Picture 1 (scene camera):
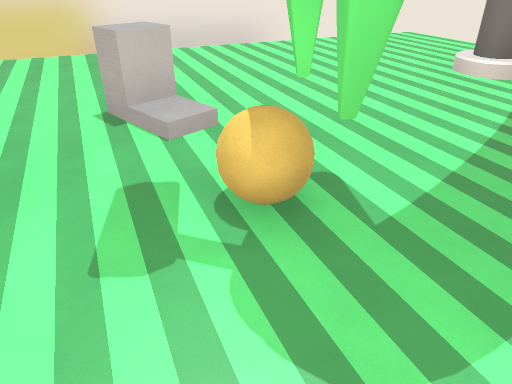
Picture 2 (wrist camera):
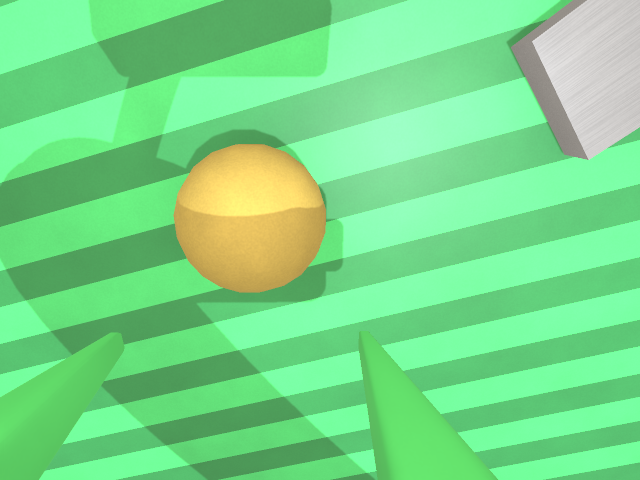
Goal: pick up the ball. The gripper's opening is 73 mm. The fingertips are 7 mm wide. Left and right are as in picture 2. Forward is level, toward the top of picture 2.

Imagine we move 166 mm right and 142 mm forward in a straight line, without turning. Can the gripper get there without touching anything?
No
